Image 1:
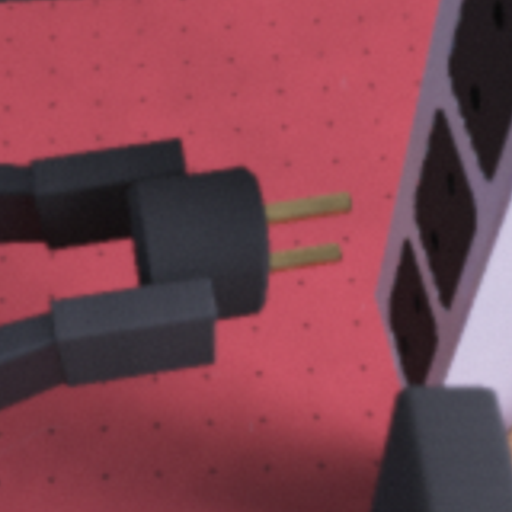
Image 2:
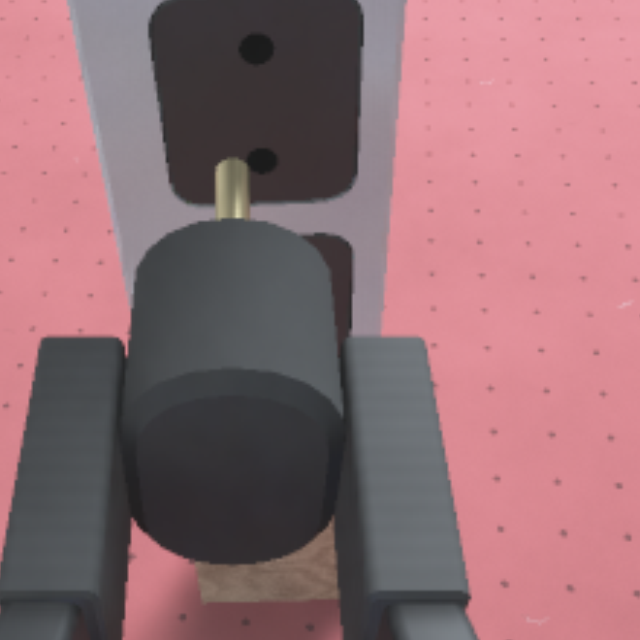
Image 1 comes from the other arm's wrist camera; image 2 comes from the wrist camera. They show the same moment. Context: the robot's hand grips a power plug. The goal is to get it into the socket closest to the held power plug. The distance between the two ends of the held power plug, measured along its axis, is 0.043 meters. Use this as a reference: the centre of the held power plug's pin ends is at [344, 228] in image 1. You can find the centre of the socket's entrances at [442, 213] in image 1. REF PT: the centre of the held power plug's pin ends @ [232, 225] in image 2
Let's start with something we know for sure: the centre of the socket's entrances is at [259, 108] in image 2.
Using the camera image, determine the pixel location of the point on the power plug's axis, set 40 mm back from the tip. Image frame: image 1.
[152, 258]
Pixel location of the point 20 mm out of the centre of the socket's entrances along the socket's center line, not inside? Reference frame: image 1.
[344, 228]
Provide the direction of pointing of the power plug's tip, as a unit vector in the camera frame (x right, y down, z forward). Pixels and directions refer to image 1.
[0.99, -0.16, 0.03]
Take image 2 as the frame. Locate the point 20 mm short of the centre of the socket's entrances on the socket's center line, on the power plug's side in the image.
[262, 196]
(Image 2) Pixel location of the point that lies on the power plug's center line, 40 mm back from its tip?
[232, 464]
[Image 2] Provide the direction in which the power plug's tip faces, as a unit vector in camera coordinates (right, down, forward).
[0.00, -0.75, 0.66]
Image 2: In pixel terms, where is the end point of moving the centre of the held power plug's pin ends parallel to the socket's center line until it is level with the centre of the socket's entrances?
[232, 144]
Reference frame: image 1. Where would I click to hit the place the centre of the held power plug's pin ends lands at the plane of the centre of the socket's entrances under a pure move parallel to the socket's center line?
[431, 214]
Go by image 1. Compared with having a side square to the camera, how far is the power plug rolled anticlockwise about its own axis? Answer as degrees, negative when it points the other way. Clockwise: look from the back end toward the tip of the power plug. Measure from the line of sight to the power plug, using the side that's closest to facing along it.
30.9
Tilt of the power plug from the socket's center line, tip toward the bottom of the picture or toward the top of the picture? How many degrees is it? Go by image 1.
Up, 0.1°
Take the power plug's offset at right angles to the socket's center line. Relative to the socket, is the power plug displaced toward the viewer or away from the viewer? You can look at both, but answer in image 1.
Away from the viewer
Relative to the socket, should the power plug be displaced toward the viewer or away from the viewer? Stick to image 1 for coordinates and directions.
Toward the viewer
